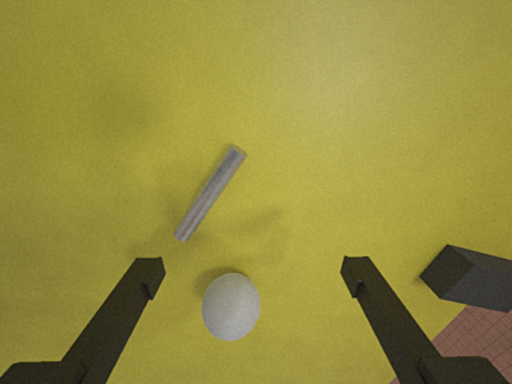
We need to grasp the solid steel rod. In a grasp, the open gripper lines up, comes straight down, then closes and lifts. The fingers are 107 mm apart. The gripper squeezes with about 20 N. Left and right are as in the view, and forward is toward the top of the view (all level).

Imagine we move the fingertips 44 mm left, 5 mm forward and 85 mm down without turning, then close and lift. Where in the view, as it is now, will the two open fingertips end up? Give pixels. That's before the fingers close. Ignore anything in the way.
(153, 195) and (262, 195)

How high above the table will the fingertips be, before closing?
4 mm

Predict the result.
It's held firmly, and lifts cleanly.

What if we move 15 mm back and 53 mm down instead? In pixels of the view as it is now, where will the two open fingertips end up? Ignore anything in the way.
(192, 231) and (313, 230)

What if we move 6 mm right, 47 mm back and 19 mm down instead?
(194, 290) and (329, 289)
